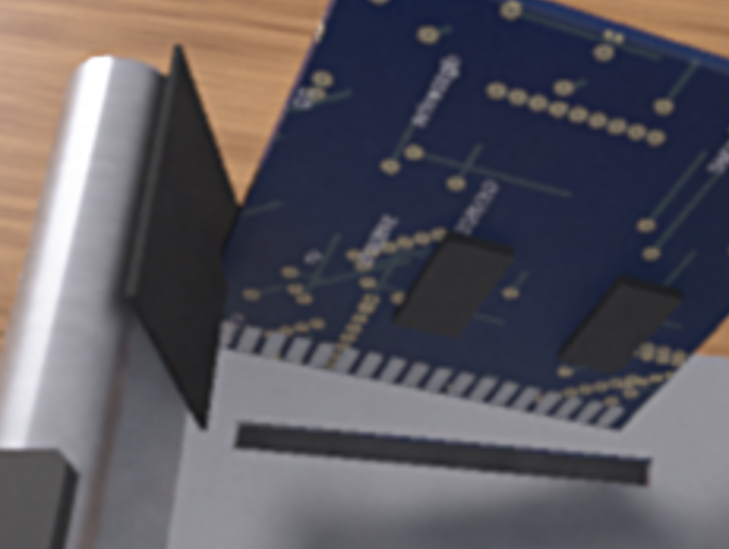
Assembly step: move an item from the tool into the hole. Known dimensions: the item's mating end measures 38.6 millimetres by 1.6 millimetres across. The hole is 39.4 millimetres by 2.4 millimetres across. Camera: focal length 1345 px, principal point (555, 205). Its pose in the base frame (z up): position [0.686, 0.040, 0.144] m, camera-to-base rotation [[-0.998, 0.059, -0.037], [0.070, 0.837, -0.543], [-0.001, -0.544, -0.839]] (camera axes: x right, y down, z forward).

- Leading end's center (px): (414, 381)
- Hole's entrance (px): (440, 453)
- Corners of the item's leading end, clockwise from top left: (188, 325), (616, 416), (617, 432), (185, 342)
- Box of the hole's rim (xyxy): [232, 423, 649, 484]
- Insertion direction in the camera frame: [0.00, 0.54, 0.84]
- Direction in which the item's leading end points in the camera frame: [-0.42, 0.58, 0.70]
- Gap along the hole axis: 15.6 mm
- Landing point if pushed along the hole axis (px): (429, 453)
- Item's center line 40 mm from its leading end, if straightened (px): (354, 91)
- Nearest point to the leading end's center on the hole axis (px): (427, 382)
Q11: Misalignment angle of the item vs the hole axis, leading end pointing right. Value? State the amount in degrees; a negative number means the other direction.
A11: -26
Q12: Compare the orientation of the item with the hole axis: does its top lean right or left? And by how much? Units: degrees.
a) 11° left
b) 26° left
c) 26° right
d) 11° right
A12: c
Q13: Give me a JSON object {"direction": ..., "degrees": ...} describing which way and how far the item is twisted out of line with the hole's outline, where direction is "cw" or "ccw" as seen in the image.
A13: {"direction": "ccw", "degrees": 6}
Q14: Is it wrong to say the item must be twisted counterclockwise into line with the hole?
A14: Yes
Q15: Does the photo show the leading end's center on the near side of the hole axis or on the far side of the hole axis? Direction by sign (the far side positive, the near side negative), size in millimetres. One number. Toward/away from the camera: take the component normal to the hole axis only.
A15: 0.3
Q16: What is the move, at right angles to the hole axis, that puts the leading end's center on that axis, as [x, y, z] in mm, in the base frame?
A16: [-1.1, 0.1, 0.0]
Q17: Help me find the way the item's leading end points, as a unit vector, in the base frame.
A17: [0.43, 0.08, -0.90]
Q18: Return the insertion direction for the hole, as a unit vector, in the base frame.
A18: [0.00, 0.00, -1.00]
